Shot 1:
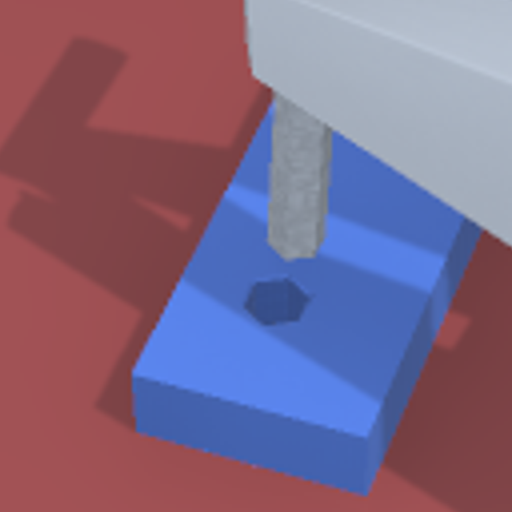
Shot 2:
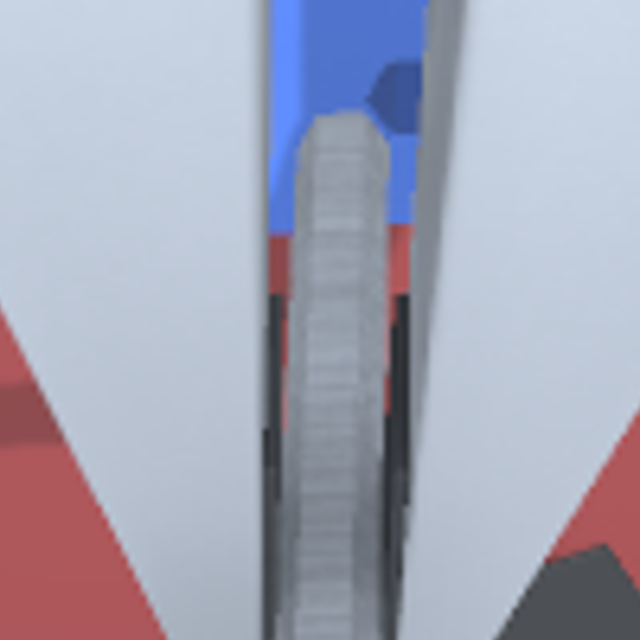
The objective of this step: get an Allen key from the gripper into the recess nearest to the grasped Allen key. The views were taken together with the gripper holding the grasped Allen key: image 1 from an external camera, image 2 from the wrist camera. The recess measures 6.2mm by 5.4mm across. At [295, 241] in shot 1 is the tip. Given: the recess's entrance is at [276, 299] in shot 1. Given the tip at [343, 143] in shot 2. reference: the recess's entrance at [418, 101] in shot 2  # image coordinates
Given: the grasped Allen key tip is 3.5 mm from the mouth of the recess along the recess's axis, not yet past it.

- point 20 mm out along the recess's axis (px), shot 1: [271, 148]
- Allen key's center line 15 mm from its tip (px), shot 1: [303, 130]
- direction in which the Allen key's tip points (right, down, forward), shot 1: [0.01, 0.69, 0.72]
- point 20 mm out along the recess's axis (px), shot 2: [419, 346]
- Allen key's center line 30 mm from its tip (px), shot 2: [331, 512]
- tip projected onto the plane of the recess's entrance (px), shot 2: [343, 102]
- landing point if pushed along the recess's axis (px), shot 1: [296, 267]
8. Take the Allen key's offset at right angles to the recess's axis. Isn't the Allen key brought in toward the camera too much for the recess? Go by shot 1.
No
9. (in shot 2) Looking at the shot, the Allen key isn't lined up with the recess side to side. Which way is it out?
Left
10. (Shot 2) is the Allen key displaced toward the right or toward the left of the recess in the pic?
toward the left
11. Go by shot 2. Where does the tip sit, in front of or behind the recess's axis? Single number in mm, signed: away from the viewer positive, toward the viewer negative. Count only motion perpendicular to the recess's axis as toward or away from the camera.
0.0
